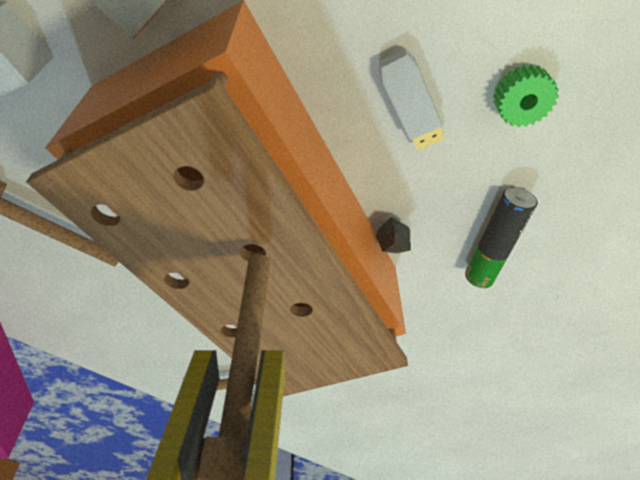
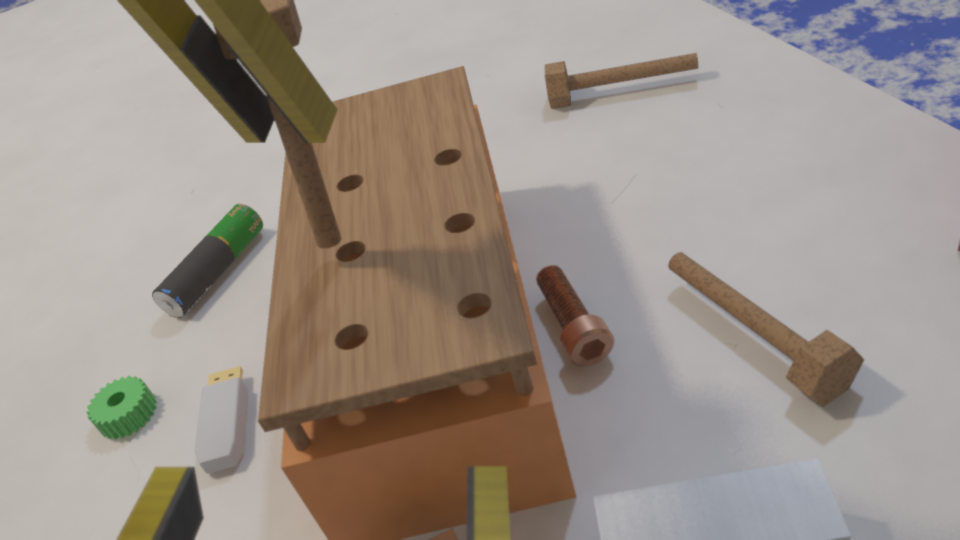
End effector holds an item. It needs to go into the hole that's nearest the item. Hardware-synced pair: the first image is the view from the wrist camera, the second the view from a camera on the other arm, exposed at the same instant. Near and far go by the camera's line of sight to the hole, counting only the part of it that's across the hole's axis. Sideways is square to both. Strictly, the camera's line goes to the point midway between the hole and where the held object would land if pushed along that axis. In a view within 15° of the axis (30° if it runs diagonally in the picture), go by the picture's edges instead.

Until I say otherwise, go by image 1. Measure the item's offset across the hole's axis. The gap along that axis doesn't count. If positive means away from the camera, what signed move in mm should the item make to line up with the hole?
+4.3 mm
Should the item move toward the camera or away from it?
away
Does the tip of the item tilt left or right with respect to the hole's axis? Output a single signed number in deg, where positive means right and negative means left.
1
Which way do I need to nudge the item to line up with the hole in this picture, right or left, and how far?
Left, 2.9 mm
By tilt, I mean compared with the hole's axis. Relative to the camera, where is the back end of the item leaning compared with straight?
Away from the camera
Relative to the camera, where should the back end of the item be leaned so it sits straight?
Toward the camera
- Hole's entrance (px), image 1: [252, 253]
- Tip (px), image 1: [259, 260]
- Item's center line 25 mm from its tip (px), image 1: [250, 317]
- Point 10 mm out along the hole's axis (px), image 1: [250, 271]
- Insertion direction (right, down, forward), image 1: [0.00, -0.70, 0.72]
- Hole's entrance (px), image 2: [350, 251]
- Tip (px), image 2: [329, 241]
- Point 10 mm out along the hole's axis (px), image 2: [340, 228]
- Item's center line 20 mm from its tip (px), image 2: [312, 190]
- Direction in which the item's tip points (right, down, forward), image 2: [0.16, 0.79, 0.59]
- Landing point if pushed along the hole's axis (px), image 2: [336, 258]
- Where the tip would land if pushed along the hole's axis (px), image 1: [261, 246]
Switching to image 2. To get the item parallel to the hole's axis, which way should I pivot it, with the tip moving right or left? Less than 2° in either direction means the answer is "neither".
Right
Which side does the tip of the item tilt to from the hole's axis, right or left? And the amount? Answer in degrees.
5° left
